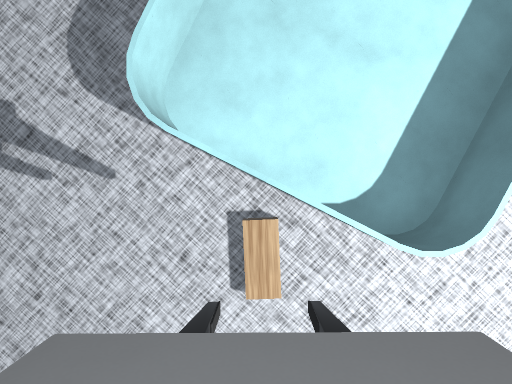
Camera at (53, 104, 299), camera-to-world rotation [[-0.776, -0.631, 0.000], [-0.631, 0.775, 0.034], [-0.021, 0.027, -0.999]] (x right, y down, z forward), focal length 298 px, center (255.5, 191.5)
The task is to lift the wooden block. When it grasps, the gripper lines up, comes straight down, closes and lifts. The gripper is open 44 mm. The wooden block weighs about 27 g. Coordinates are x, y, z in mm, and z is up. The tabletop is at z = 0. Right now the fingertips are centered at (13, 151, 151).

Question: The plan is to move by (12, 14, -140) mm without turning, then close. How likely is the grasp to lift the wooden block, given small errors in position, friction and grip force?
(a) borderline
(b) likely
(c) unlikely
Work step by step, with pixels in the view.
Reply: Open fingertips: (222, 251) and (267, 250)
Their height above the table: 11 mm
Way in: a finger hits the wooden block at (268, 248).
Answer: c
